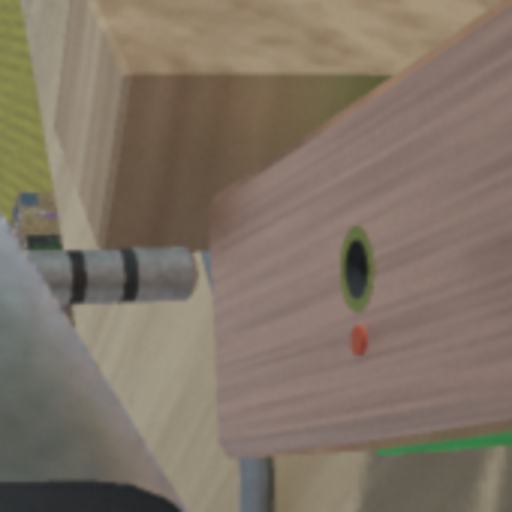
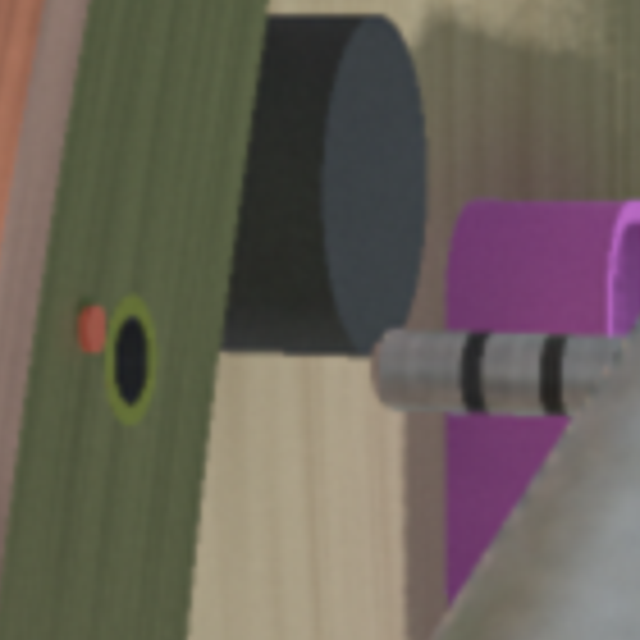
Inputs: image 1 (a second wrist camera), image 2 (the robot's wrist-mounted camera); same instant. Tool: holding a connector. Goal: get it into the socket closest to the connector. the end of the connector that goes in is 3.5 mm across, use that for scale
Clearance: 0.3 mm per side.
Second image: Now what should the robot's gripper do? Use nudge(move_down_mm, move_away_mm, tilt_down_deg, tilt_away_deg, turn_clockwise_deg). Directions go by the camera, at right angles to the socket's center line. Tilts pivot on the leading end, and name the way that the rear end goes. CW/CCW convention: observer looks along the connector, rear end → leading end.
nudge(0.0, 0.0, 0, 1, 0)
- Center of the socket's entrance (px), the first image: [356, 269]
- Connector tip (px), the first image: [192, 273]
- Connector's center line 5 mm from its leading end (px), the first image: [120, 276]
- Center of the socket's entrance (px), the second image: [130, 360]
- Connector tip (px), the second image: [379, 369]
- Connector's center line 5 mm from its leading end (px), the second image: [489, 373]
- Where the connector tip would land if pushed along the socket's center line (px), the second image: [130, 359]
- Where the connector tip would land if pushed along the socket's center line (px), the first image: [356, 269]
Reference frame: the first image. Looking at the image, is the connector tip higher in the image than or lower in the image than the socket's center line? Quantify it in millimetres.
0 mm
